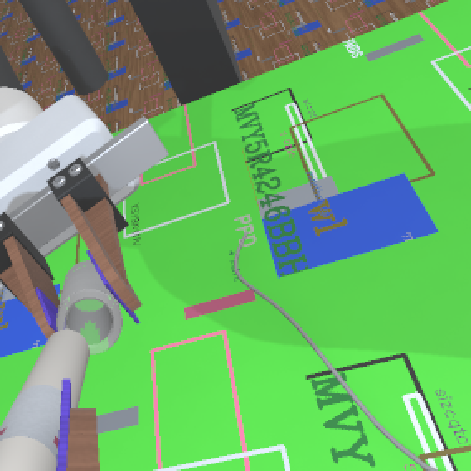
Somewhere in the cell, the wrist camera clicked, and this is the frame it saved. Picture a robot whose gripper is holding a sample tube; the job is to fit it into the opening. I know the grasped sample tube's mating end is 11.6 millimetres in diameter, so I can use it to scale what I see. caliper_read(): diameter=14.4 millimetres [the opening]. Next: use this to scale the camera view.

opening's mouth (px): (89, 322)
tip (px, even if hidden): (67, 351)
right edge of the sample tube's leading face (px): (87, 351)
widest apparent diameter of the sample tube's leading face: 41 px
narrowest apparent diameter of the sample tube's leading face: 40 px
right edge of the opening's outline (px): (112, 322)
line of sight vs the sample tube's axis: 15 deg
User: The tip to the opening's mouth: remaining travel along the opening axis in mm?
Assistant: Unclear from nearly end-on: roughly 24 to 44 mm. A look from the side would help.
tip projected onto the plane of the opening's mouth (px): (70, 319)
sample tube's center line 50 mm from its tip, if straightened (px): (57, 439)
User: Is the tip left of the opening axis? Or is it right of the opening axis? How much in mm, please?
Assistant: left, 5.8 mm
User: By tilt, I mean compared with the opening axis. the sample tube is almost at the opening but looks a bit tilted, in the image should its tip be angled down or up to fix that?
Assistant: its tip should be angled up.
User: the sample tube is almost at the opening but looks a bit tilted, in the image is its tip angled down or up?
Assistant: its tip is angled down.
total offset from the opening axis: 5.9 mm
